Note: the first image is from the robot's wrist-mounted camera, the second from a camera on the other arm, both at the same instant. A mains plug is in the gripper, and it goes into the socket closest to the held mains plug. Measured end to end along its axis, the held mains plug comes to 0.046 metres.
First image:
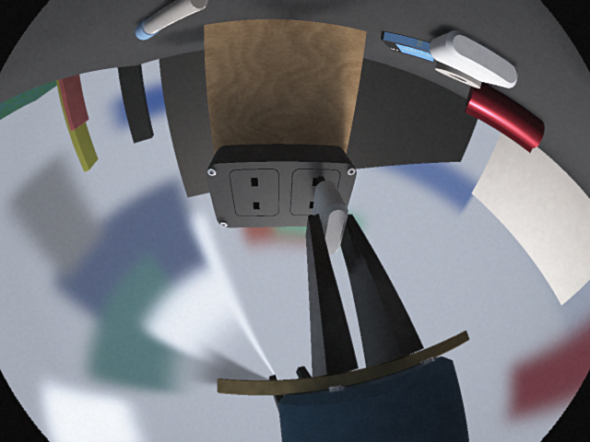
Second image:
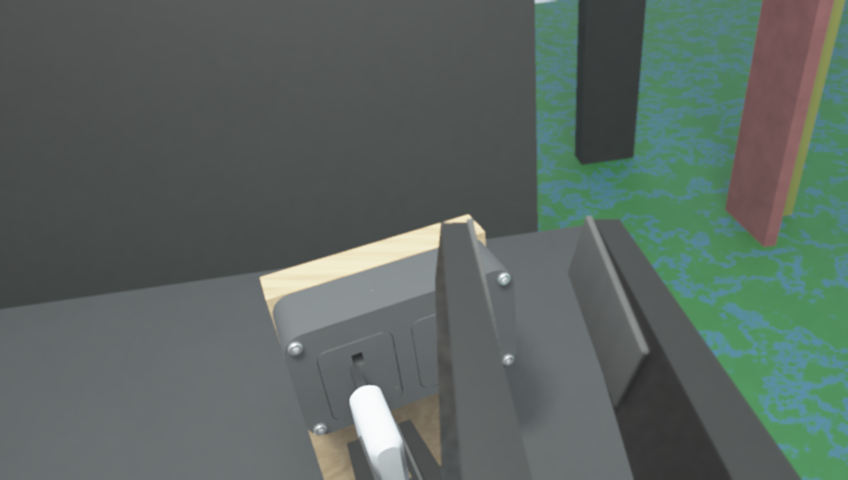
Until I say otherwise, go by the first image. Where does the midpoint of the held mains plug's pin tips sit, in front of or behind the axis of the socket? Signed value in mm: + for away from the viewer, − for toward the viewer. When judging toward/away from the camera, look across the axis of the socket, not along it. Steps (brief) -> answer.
The first image: leading end at (318, 193), socket at (314, 194)
The second image: leading end at (357, 385), socket at (362, 377)
Let g be the gap along the axis, d the offset away from the first image's camera, and s the offset to the right in the first image
s ≈ 3.5 mm
In the first image it looks 0.3 mm out along the axis: 0.62 g + 0.78 d - 0.01 s = 0.3
In the second image it looks 2.4 mm out along the axis: 0.7 g - 0.7 d + 0.16 s = 2.4
Solving: g = 1.7 mm, d = -0.9 mm
Answer: -0.9
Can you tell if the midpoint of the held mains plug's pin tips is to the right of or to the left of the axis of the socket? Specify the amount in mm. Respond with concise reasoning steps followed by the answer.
Leading end at (318, 193), socket at (314, 194)
Gap along the axis ≈ 1.8 mm
Pushed straight in, it lands at (318, 191)
Its miss has a component of 4.6 px to the right
Scale that way ≈ 1.33 px/mm
Offset = 4.6 / 1.33 = 3.5 mm
Answer: right, 3.5 mm
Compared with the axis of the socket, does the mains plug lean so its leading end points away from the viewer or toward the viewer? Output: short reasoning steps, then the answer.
If it were straight, the mains plug would be seen about 38° from end-on
It's seen about 32° from end-on
Its rear end leans 38 - 32 = 6° toward the viewer, so its leading end points away from the viewer
Answer: away
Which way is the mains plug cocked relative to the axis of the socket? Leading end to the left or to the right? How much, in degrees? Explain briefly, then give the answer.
Leading end at (318, 193)
30 mm back along its center line: (327, 217)
If it were straight, that would be at (326, 221)
The difference has a component of 1.6 px to the right
At about 1.58 px/mm, that's 1.6 / 1.58 = 1.0 mm
Its rear end leans asin(1.0 / 30) = 2° that way, so its leading end points to the left
Answer: left, 2°
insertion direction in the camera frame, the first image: [-0.09, -0.70, 0.71]
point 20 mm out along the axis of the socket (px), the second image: (375, 407)
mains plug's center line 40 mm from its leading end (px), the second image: (386, 458)
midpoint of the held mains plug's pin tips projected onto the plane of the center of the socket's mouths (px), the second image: (356, 382)
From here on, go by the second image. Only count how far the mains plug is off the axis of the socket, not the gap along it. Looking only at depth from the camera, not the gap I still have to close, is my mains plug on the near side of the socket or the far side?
It's on the far side.
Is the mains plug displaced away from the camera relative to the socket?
Yes
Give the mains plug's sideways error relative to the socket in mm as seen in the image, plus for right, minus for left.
-3.2 mm
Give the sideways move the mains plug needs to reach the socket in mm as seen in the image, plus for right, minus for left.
+3.2 mm
